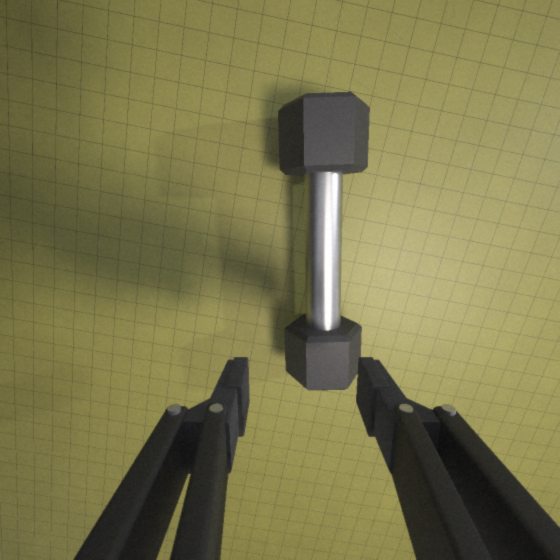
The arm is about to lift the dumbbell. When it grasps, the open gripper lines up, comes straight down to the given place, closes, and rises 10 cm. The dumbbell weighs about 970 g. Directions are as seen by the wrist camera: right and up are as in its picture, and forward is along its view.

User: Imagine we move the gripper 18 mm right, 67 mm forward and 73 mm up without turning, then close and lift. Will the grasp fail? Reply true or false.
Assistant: false

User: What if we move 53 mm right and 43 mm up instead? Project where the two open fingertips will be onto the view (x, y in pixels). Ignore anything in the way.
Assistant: (356, 292) and (464, 291)

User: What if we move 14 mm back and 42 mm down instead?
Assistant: (246, 484) and (364, 485)

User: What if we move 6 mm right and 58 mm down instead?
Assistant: (261, 497) and (369, 497)

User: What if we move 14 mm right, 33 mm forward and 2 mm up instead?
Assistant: (277, 359) and (366, 359)

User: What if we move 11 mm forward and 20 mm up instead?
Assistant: (251, 335) and (352, 334)

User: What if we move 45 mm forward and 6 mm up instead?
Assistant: (256, 347) and (339, 347)

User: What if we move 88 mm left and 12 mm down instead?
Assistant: (70, 404) and (178, 404)

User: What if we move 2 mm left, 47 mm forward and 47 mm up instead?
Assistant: (253, 282) and (336, 282)
